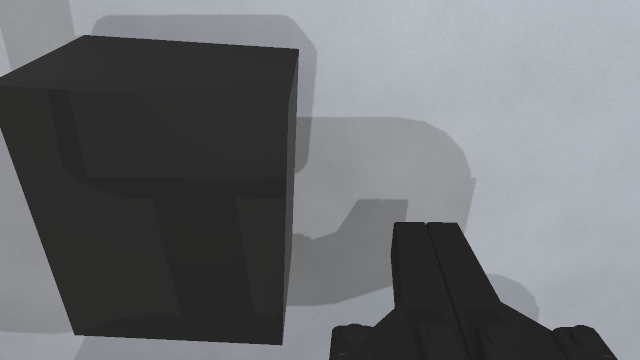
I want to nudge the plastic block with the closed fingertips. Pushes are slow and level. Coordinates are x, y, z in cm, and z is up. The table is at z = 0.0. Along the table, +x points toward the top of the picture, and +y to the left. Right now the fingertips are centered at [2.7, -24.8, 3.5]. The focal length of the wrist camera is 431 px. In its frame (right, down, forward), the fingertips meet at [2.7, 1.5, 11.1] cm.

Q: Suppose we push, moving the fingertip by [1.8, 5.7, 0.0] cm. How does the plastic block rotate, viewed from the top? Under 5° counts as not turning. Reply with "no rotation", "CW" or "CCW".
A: CCW

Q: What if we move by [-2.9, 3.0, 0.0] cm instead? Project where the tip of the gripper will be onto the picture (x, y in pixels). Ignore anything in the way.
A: [307, 315]

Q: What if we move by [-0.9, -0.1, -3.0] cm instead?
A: [405, 203]

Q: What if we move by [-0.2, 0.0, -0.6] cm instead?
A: [419, 229]

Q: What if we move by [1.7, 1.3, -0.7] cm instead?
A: [375, 168]

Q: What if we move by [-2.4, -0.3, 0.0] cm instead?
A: [423, 303]
